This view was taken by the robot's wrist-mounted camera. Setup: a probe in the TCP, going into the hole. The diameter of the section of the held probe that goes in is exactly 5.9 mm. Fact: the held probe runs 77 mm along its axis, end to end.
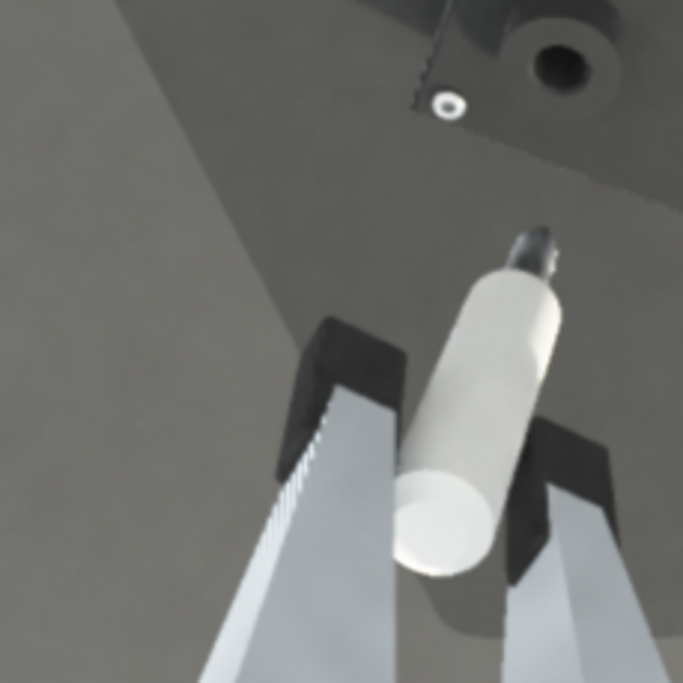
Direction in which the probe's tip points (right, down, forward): [0.18, -0.45, 0.87]
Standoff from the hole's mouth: 34.6 mm
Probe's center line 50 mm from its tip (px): (480, 397)
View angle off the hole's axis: 37.6°
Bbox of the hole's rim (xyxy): [532, 47, 586, 92]
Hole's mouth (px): (559, 70)

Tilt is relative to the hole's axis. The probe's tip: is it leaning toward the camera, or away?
away
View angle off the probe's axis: 22.8°

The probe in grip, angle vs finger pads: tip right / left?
Right
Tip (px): (544, 228)
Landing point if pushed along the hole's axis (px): (577, 73)

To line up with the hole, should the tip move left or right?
Left

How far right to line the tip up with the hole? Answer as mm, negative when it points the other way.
-2.8
